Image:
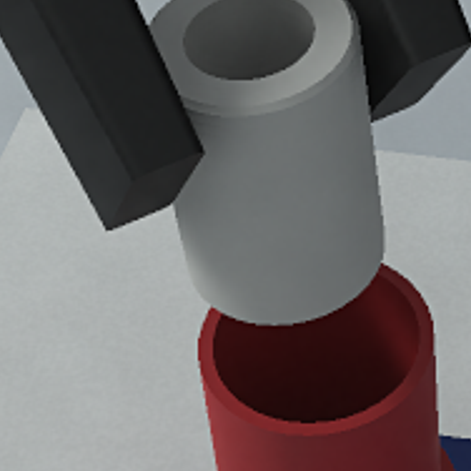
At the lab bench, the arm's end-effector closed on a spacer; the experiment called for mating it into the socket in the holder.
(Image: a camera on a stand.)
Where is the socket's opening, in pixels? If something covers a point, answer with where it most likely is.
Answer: (316, 339)
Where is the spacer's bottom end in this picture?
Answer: (286, 247)
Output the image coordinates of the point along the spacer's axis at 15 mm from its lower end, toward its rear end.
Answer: (267, 140)
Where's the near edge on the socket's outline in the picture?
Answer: (326, 421)
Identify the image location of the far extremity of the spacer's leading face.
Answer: (278, 177)
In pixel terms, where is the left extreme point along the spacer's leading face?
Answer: (187, 262)
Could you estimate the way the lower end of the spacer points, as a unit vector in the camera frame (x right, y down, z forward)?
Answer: [0.04, 0.74, 0.67]
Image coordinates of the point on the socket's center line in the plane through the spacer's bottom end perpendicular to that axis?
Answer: (309, 278)
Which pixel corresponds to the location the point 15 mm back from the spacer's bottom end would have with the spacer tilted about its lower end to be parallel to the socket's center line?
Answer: (273, 139)
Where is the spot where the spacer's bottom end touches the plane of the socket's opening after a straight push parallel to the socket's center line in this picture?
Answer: (293, 308)
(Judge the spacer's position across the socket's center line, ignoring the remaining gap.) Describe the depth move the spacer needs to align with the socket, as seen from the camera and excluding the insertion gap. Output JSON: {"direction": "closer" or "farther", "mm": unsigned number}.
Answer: {"direction": "closer", "mm": 4}
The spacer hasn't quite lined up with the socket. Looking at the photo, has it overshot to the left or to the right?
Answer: It has overshot to the left.
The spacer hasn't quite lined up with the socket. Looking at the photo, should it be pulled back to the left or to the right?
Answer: It should be pulled back to the right.
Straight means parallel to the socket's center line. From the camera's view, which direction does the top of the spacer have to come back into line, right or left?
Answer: Right
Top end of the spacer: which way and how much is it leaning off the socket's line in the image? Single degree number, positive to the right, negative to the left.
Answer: -2.2°
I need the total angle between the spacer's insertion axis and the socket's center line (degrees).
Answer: 2.2
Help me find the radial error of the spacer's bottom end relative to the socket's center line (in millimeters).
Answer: 5
